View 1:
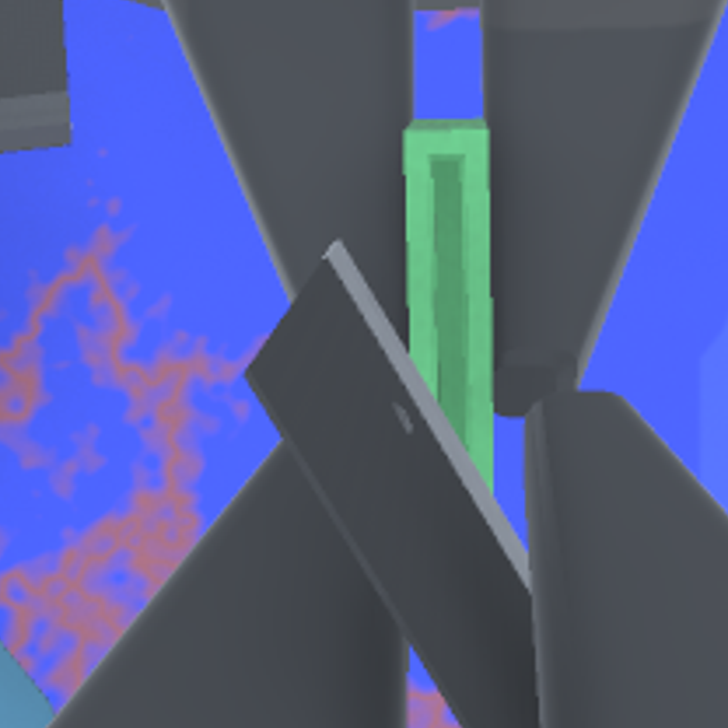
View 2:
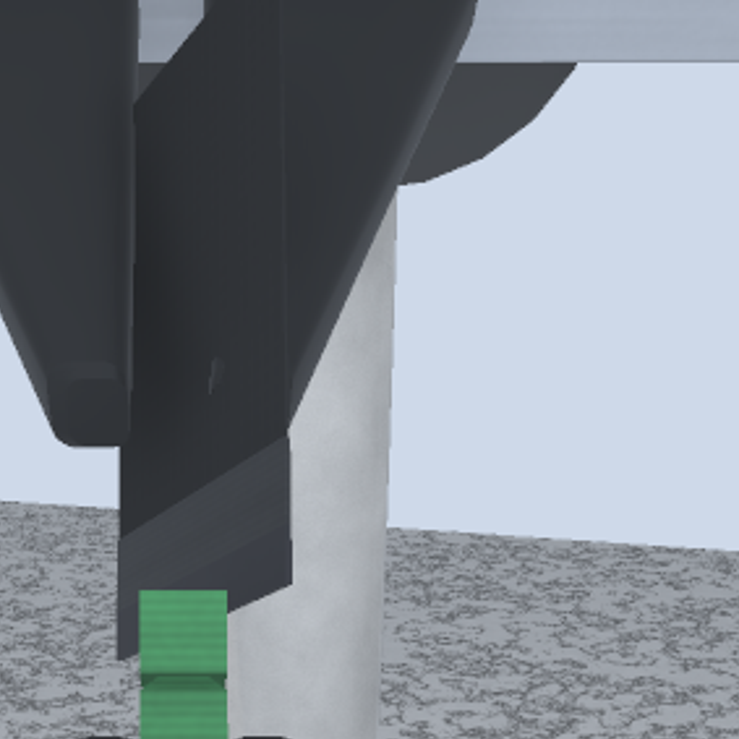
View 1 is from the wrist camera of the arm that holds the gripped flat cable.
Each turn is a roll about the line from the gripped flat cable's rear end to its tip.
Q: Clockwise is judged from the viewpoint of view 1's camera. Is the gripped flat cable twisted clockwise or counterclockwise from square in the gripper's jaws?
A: Counterclockwise

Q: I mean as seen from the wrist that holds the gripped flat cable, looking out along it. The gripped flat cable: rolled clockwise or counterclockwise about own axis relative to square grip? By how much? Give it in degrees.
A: 29° counterclockwise
